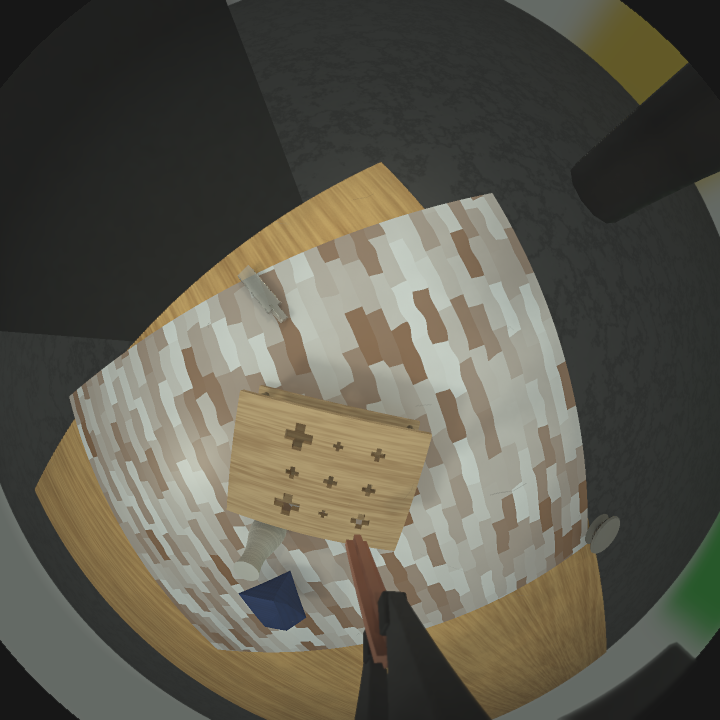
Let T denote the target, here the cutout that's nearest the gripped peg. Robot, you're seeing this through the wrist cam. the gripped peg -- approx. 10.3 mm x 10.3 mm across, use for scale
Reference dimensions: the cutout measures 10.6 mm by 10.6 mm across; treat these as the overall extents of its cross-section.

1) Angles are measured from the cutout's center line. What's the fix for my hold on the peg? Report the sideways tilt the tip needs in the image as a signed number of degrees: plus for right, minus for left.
9°
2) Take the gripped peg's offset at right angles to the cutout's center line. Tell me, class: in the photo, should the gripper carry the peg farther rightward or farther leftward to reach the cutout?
It should carry it farther rightward.
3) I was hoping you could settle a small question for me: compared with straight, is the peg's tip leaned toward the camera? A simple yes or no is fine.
No
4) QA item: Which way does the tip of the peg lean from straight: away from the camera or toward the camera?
The tip leans 8° away from the camera.
